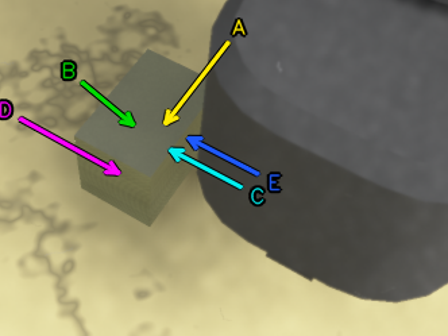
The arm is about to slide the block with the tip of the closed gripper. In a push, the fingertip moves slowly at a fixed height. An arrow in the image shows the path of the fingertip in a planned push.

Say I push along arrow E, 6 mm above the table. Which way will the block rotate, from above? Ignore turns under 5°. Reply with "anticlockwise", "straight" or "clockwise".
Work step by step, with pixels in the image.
The push goes from (257, 173) to (189, 138).
In the image, it goes mostly left.
The center of mass is at (148, 137). Projected to the push's height, it's at (148, 152).
The push's line passes above the center of mass.
Pushing left, above the center of mass, turns it counterclockwise.
Answer: anticlockwise
